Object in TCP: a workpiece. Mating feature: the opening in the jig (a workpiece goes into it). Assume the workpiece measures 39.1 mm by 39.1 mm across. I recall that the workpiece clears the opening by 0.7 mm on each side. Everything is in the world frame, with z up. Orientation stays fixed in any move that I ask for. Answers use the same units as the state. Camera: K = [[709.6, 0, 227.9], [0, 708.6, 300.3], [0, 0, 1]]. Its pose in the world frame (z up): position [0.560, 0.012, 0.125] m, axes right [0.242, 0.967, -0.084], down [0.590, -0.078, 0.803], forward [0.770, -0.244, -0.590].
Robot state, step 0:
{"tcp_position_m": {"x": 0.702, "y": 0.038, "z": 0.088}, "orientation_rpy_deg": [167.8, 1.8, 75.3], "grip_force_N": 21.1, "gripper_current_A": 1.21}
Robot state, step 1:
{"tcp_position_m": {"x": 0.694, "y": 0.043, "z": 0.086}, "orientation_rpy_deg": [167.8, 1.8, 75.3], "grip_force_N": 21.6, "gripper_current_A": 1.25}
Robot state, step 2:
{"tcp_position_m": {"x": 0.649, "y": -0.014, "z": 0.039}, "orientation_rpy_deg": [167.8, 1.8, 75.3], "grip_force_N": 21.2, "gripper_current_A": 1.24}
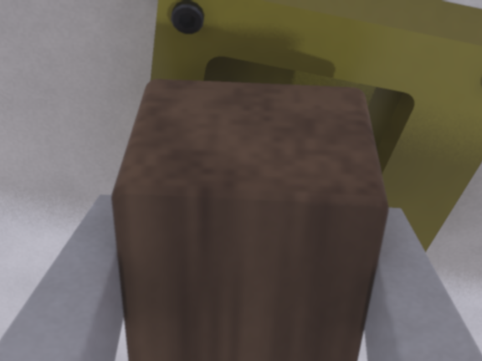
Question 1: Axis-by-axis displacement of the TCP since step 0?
{"x": -0.053, "y": -0.052, "z": -0.049}

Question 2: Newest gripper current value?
1.24 A

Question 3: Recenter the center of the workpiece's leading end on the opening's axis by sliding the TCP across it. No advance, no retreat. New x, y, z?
{"x": 0.655, "y": -0.008, "z": 0.039}
